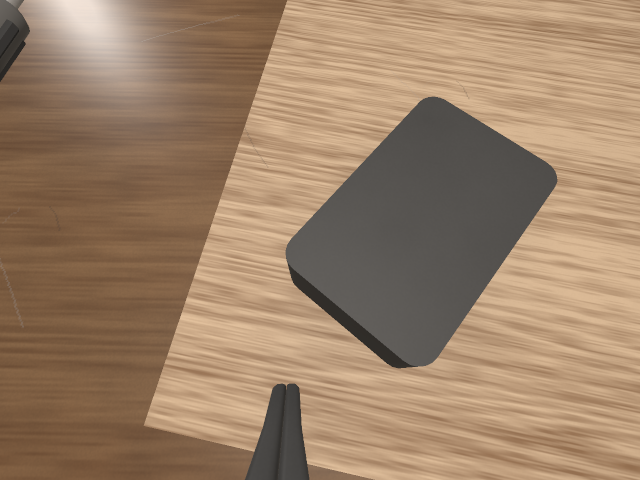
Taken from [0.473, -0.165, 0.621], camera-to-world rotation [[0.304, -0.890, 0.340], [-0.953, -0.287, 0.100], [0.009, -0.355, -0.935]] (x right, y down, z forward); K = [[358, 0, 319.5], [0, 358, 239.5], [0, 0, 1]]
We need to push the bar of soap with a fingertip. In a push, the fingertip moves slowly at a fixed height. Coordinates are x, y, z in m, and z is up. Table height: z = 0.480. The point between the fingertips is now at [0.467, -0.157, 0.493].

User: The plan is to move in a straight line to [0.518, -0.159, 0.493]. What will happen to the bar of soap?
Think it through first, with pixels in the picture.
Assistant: The push goes from [286, 388] to [337, 250].
In the picture, it goes mostly up.
The center of mass is at [417, 227].
The push's line passes left of the center of mass.
Pushing up, left of the center of mass, turns it clockwise.
Answer: It slides, and turns clockwise by about 10° (seen from above).

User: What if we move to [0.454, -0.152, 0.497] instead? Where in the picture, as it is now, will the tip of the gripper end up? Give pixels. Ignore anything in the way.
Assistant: [257, 424]

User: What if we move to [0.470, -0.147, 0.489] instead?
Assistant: [263, 370]
